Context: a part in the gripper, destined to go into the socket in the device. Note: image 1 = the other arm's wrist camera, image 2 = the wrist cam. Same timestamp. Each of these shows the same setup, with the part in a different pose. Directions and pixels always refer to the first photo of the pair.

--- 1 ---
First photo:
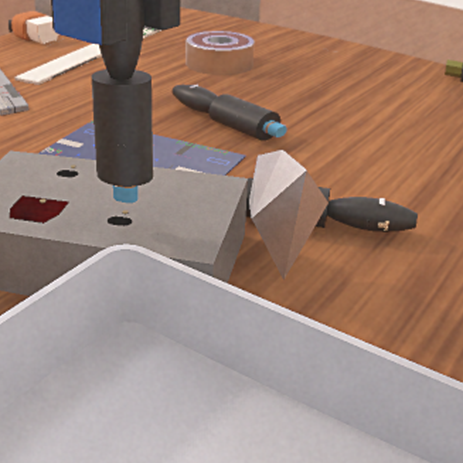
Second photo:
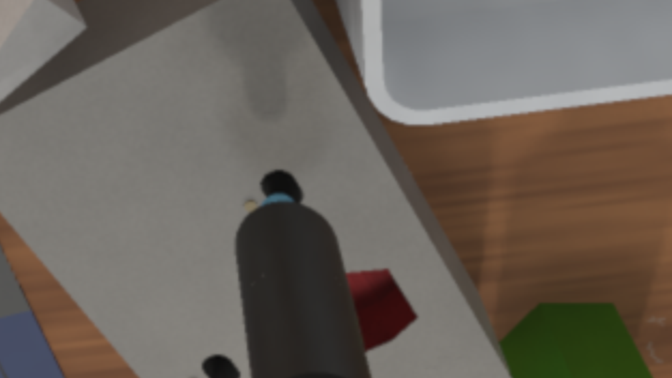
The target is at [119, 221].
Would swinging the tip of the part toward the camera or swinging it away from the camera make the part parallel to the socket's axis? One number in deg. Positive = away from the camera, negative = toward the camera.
0
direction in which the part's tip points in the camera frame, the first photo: [-0.01, 0.85, 0.53]

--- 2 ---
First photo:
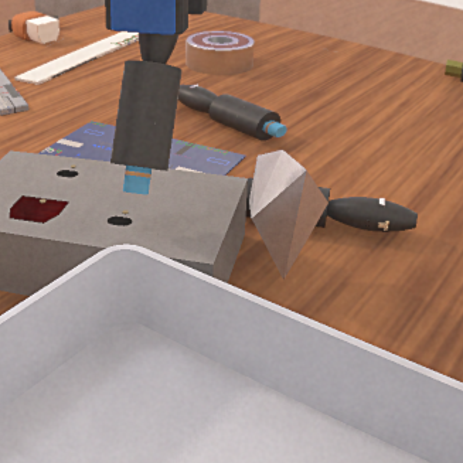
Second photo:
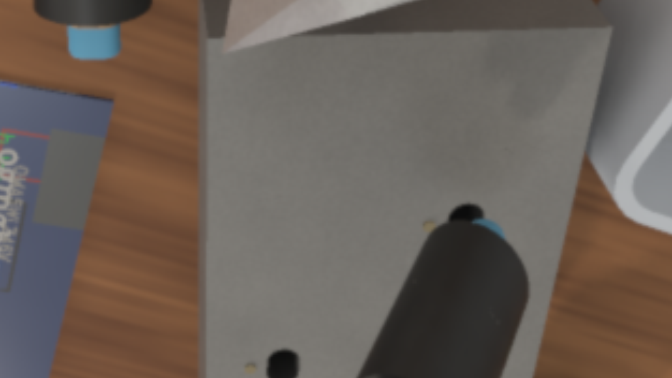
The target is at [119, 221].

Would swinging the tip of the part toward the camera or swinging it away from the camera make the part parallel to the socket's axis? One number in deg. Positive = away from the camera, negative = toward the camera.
+27
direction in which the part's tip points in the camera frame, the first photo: [-0.14, 0.99, 0.07]

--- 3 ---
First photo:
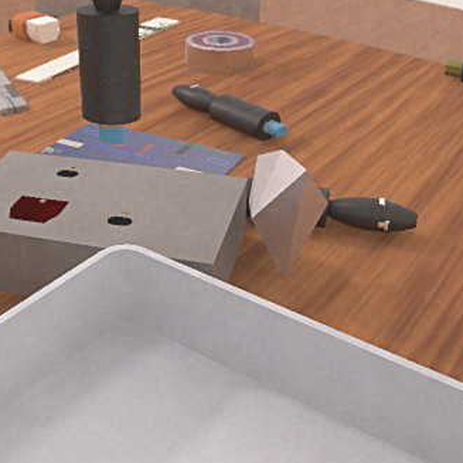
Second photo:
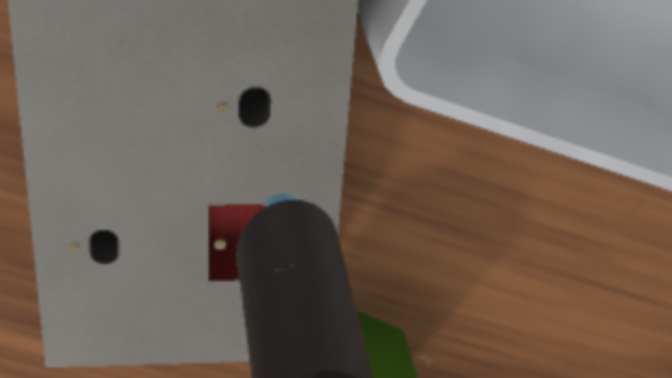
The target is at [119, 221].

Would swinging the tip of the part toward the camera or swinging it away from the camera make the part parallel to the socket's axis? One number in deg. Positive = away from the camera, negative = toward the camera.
0
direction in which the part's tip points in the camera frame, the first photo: [-0.01, 0.85, 0.53]

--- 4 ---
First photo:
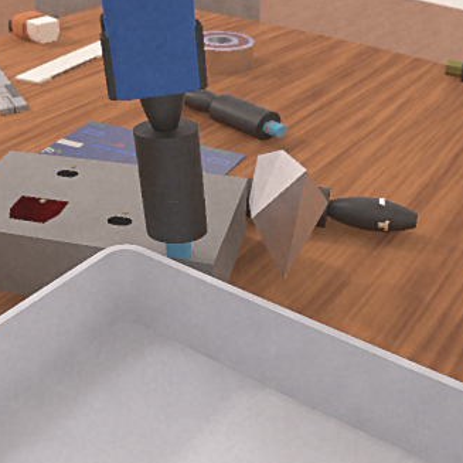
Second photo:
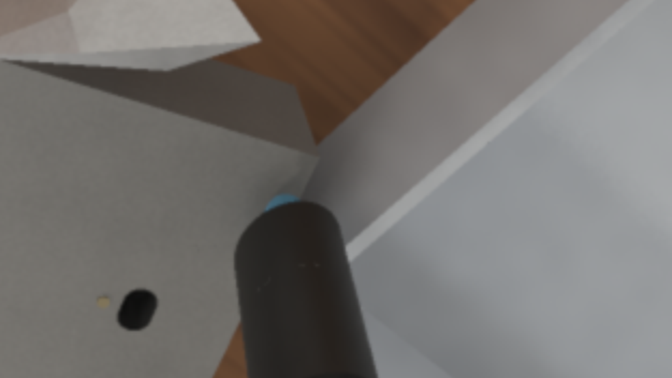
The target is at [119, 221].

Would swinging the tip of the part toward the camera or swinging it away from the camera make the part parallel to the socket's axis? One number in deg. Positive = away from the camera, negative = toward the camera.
+1
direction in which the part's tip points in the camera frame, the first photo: [0.09, 0.85, 0.52]

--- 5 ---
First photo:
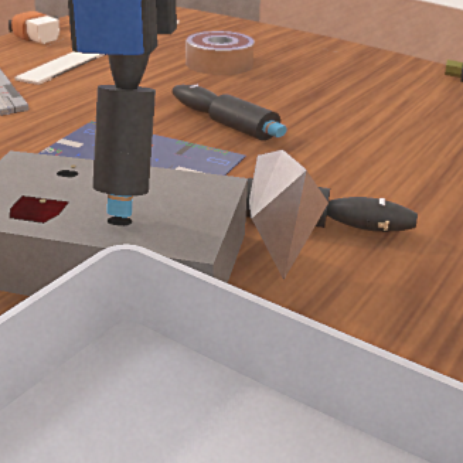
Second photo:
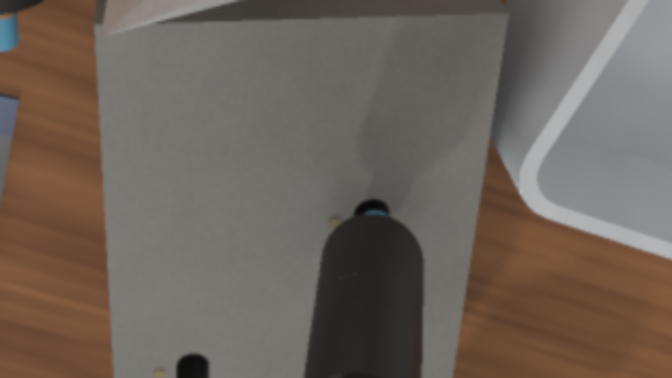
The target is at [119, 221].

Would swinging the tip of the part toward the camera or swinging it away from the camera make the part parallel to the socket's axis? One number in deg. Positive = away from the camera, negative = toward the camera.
+12
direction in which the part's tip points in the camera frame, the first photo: [-0.08, 0.94, 0.32]

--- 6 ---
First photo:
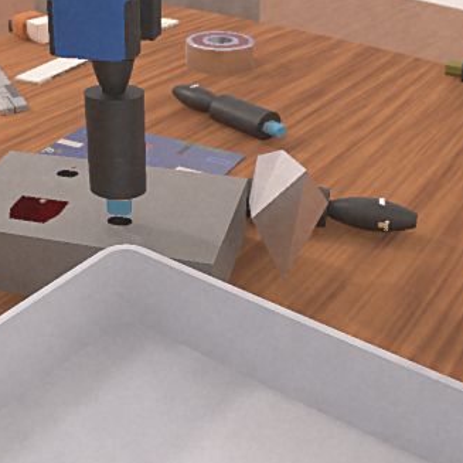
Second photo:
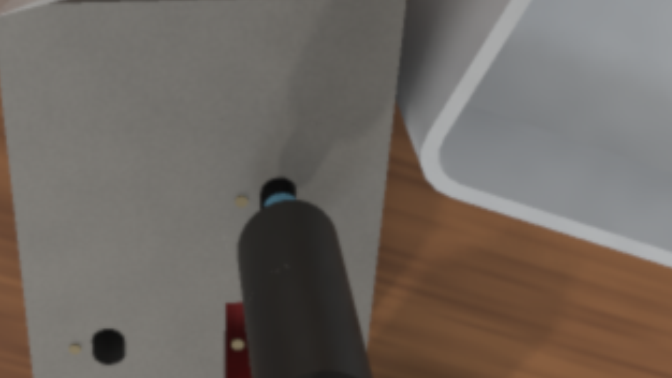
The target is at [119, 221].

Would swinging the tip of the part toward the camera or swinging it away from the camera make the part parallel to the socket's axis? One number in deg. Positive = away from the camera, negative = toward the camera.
0
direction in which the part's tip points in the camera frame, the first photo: [-0.01, 0.85, 0.53]
